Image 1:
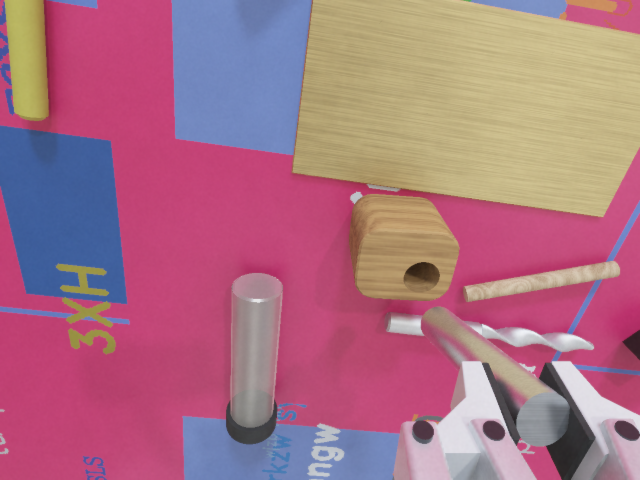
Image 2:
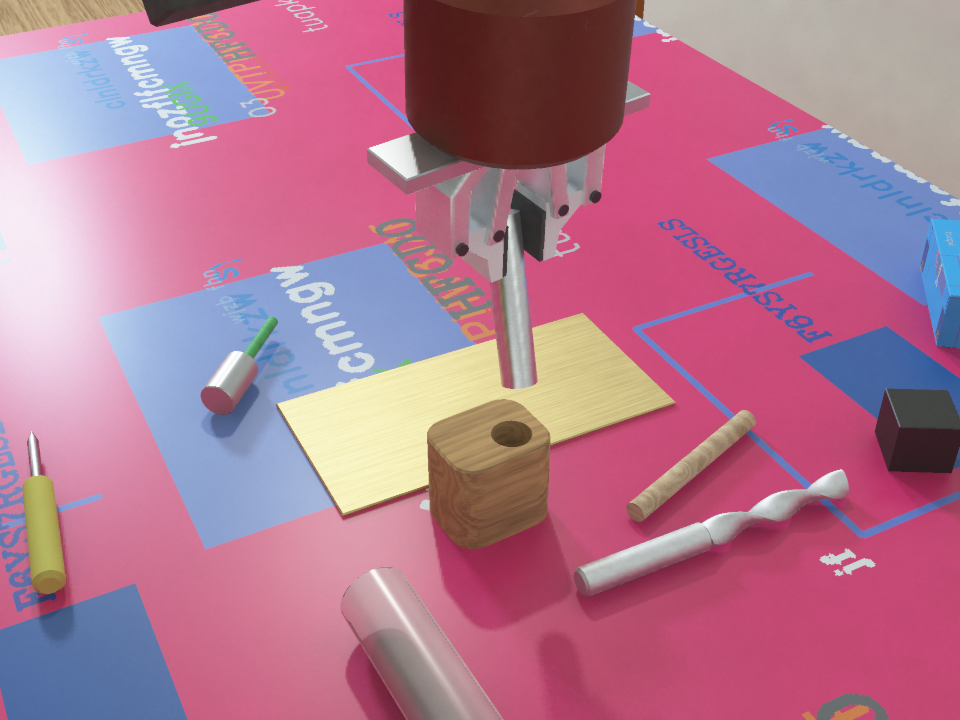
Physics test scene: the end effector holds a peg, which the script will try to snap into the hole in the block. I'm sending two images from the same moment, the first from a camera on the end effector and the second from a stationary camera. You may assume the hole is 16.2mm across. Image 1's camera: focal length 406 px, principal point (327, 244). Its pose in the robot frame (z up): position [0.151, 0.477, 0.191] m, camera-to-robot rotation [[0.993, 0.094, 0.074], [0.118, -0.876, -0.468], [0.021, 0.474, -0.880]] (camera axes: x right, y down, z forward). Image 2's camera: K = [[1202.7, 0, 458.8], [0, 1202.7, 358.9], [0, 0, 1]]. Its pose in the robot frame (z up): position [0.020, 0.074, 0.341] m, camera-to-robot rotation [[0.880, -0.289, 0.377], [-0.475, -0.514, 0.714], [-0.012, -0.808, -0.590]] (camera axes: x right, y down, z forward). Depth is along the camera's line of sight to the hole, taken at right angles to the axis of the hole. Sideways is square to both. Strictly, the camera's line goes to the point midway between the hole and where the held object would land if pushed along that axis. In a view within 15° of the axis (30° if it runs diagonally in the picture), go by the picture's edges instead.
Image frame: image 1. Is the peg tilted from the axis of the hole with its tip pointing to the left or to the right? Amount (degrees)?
13 degrees left

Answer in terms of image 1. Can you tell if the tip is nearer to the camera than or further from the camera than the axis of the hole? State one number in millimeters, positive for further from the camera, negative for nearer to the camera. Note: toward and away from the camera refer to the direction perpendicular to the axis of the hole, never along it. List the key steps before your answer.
Image 1: tip at (437, 323), hole at (421, 277)
Image 2: tip at (519, 382), hole at (511, 433)
Let g be the gap along the axis, d the offset away from image 1's camera, and s the offset to the right in image 1
s ≈ -1.1 mm
In image 1 it looks 18.7 mm out along the axis: 0.58 g + 0.81 d = 18.7
In image 2 it looks 19.1 mm out along the axis: 0.77 g - 0.3 d + 0.56 s = 19.1
Solving: g = 27.1 mm, d = 3.7 mm
Answer: 3.7

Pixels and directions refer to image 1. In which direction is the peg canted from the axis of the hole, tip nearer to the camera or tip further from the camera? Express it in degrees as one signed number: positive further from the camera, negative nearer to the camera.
15

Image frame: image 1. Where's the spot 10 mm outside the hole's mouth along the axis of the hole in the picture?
(426, 290)

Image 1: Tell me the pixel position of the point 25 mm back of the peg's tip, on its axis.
(466, 349)

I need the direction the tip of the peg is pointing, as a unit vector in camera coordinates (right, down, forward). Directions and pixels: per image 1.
[-0.12, -0.16, 0.98]

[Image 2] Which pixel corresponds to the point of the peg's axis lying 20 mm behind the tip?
(513, 331)

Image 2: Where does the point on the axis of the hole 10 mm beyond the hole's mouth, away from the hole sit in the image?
(511, 413)

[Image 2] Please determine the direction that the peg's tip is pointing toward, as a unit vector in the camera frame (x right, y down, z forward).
[0.12, 0.95, 0.29]

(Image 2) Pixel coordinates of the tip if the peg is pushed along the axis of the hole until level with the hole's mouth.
(518, 438)

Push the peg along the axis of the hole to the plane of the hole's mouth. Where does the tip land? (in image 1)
(421, 284)

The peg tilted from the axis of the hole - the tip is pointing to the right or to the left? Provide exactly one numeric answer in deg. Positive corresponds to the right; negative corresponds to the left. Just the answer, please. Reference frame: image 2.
7

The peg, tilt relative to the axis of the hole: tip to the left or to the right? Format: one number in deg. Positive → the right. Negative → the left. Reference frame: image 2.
7

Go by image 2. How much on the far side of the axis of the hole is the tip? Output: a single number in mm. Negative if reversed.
-2.6
